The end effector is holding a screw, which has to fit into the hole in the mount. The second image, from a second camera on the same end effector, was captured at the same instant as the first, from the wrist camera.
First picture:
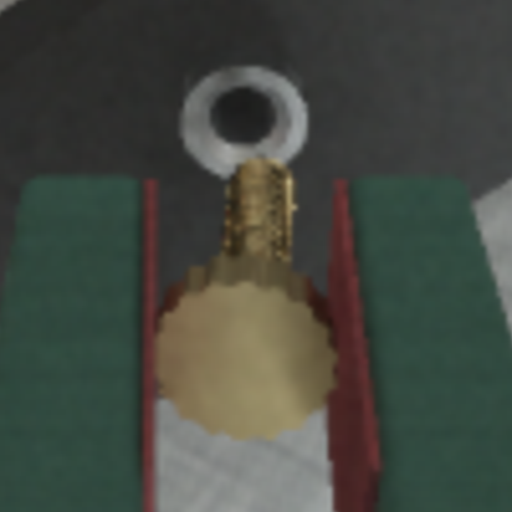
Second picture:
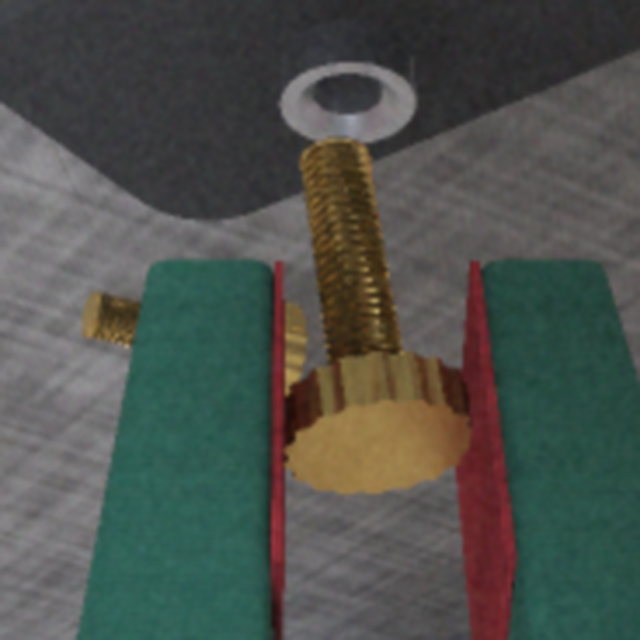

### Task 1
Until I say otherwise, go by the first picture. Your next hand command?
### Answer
Tilt the screw's rear end 6.3° right, pivoting on its tip. Move the screw 0.0009 m left and 0.0021 m closer to the camera. Then guide it straight in.
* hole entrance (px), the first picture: [243, 123]
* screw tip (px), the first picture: [262, 184]
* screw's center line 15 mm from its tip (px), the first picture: [250, 297]
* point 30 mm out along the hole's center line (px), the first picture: [265, 349]
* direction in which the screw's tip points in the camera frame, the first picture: [0.11, -0.34, 0.94]
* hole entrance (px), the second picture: [348, 104]
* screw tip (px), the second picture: [334, 156]
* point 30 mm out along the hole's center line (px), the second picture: [358, 493]
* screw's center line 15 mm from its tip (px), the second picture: [363, 345]
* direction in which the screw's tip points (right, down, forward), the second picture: [-0.11, -0.72, 0.68]
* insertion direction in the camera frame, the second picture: [0.00, -0.74, 0.68]
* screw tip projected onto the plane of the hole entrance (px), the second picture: [332, 88]
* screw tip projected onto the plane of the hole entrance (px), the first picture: [258, 145]

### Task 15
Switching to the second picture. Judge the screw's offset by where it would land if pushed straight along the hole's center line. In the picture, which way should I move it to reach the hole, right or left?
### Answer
right
